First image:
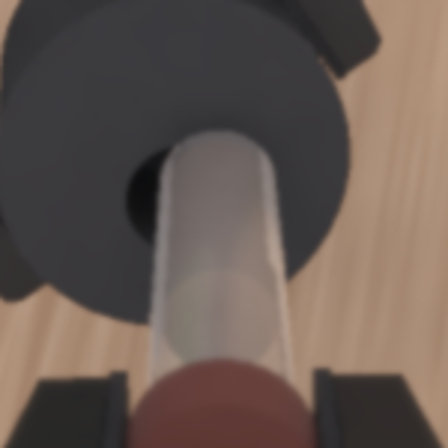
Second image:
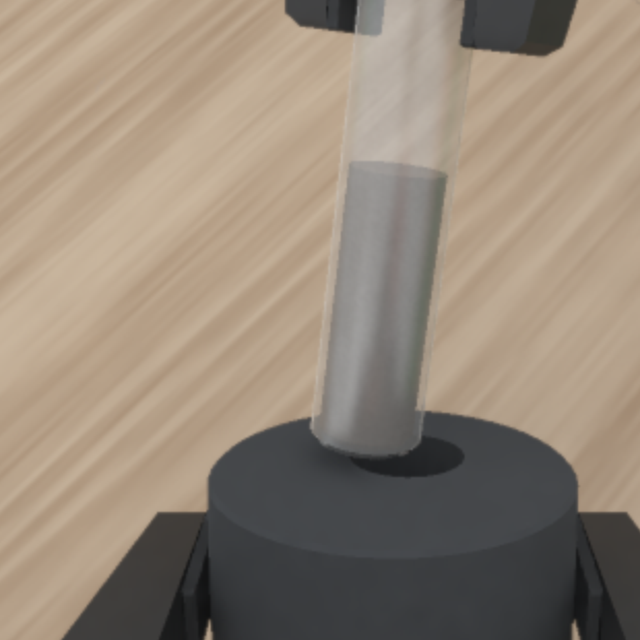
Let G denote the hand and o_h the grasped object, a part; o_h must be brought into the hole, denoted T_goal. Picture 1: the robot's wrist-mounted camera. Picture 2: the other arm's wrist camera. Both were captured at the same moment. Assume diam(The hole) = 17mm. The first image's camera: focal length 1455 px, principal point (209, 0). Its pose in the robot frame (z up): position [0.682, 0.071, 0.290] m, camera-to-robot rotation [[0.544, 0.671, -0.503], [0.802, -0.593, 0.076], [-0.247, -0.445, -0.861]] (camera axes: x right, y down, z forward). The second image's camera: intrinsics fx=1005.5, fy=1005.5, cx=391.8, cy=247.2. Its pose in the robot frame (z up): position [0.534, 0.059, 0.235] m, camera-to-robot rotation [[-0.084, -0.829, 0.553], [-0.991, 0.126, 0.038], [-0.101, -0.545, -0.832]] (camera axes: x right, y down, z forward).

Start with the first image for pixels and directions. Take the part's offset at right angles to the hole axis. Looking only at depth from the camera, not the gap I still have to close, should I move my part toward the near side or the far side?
Toward the far side.
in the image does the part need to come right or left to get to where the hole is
left
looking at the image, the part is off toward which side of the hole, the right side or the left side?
the right side
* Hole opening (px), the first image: (182, 199)
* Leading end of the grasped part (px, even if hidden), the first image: (217, 180)
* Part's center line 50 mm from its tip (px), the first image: (220, 366)
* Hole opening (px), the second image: (407, 454)
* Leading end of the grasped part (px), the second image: (364, 437)
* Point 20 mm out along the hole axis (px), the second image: (408, 324)
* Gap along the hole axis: 2.8 mm
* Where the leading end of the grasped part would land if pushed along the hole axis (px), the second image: (364, 456)
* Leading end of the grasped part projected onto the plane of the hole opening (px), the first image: (215, 172)
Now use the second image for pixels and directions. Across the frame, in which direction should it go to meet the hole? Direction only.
right
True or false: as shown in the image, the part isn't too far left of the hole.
False
